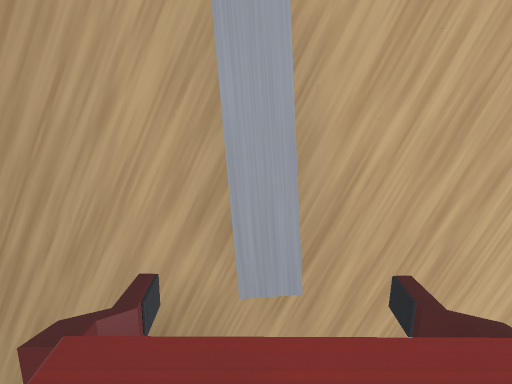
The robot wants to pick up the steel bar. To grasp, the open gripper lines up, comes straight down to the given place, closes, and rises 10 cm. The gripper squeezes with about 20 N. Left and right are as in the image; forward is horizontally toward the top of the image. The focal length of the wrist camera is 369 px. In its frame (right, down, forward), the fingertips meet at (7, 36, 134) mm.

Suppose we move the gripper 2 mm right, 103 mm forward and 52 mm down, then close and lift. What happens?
It swings in the fingers, since they grip too far from its center of mass.
